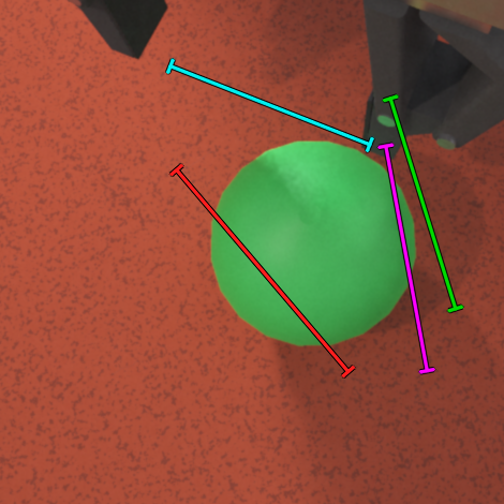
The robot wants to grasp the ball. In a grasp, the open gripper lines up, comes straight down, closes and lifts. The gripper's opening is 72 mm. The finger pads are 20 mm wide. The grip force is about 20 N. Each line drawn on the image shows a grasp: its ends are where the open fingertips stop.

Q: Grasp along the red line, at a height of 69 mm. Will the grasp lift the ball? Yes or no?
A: No
